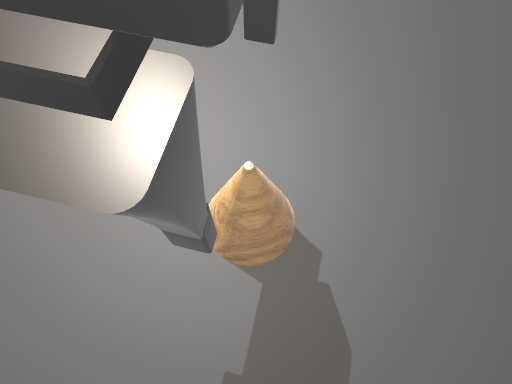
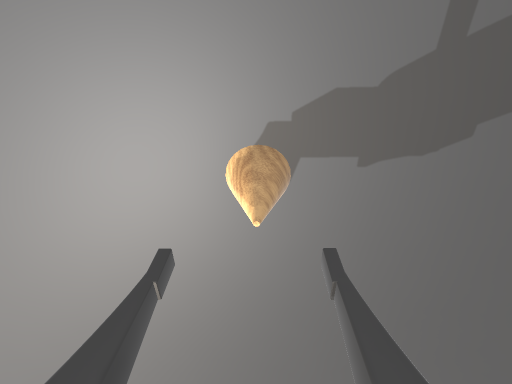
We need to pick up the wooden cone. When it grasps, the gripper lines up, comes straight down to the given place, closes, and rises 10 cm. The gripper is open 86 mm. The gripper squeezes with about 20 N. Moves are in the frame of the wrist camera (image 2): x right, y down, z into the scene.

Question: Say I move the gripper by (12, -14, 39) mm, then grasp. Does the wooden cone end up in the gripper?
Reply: No.

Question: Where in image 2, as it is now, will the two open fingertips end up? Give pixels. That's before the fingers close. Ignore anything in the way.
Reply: (206, 225) and (324, 224)

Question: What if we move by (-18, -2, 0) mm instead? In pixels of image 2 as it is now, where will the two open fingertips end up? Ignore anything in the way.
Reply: (142, 254) and (289, 253)

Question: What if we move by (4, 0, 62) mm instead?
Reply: (202, 238) and (307, 237)

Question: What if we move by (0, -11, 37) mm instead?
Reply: (189, 229) and (308, 228)

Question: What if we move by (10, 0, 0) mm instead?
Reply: (190, 256) and (338, 256)

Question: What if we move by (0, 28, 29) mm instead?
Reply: (186, 286) and (311, 286)

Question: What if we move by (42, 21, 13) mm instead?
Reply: (246, 285) and (383, 285)

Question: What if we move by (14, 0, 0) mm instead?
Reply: (197, 256) and (345, 256)
